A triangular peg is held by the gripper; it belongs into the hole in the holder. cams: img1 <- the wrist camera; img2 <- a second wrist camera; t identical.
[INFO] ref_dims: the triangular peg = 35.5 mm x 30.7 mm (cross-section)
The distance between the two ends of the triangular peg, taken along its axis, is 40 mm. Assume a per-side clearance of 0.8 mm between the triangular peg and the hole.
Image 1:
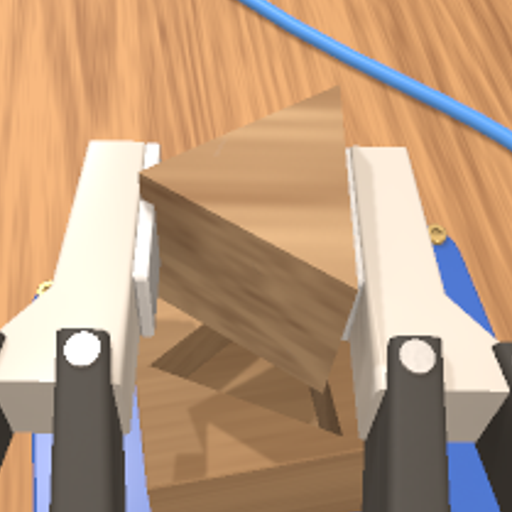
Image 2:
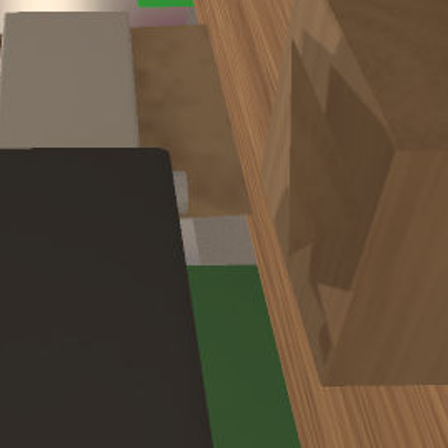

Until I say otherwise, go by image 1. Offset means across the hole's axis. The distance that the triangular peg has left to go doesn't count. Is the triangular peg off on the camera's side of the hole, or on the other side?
the other side

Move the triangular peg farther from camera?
No

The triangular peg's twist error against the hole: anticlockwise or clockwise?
The twist error is clockwise.

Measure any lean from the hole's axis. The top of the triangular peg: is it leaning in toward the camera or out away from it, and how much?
In toward the camera, 2 degrees

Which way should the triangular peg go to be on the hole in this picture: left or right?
right
